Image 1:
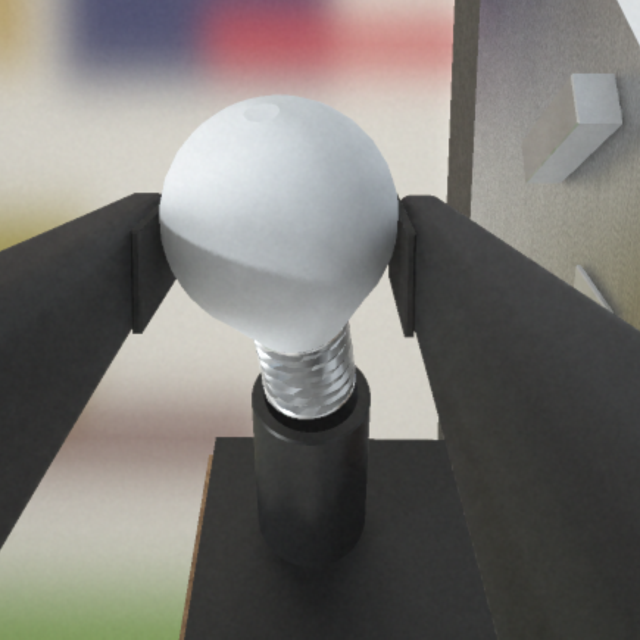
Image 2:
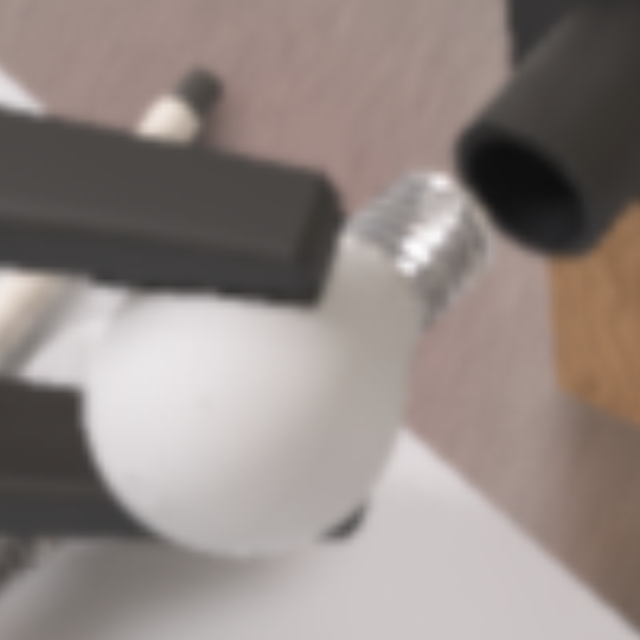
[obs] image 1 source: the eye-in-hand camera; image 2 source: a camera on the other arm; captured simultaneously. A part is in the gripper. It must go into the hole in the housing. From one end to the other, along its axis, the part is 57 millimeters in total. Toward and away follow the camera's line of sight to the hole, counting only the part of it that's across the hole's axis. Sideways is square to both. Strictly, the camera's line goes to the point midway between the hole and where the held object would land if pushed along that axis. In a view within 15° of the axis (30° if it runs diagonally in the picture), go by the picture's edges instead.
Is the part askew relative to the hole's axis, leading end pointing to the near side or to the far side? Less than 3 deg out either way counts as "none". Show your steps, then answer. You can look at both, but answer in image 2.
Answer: Leading end at (444, 224)
50 mm back along its center line: (180, 455)
If it were straight, that would be at (202, 497)
The difference has a component of 14.9 px to the near side
At about 3.78 px/mm, that's 14.9 / 3.78 = 3.9 mm
Its rear end leans asin(3.9 / 50) = 4° that way, so its leading end points to the far side
So: Far side
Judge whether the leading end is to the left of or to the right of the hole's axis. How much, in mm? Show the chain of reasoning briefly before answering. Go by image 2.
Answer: Leading end at (444, 224), hole at (525, 193)
Gap along the axis ≈ 9.7 mm
Pushed straight in, it lands at (486, 177)
Its miss has a component of 40.4 px left
Scale that way ≈ 7.72 px/mm
Offset = 40.4 / 7.72 = 5.2 mm
So: Left, 5.2 mm
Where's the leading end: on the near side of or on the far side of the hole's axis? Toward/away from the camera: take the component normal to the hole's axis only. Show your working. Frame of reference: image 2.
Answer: Image 2: leading end at (444, 224), hole at (525, 193)
Image 1: leading end at (310, 381), hole at (311, 392)
Let g be the gap along the axis, d the offset away from image 2's camera, and s the offset to the right in image 2
s ≈ -5.2 mm
In image 2 it looks 9.7 mm out along the axis: 0.82 g + 0.57 d + 0.01 s = 9.7
In image 1 it looks 1.9 mm out along the axis: 0.66 g - 0.39 d + 0.64 s = 1.9
Solving: g = 9.7 mm, d = 3.1 mm
So: Far side
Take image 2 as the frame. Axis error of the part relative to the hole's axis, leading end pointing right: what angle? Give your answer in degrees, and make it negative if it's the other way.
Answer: 6
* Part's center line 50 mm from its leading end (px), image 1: (268, 151)
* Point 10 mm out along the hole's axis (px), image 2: (483, 242)
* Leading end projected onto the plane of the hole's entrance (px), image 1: (310, 418)
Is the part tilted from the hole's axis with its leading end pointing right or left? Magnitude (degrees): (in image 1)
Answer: Right, 7 deg
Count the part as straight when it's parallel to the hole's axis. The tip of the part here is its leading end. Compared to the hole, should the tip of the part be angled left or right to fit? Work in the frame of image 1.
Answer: Left.
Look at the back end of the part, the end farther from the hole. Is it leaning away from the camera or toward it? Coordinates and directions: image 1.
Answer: Toward it
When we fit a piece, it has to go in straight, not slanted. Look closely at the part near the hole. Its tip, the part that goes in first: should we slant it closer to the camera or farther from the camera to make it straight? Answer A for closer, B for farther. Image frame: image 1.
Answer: A
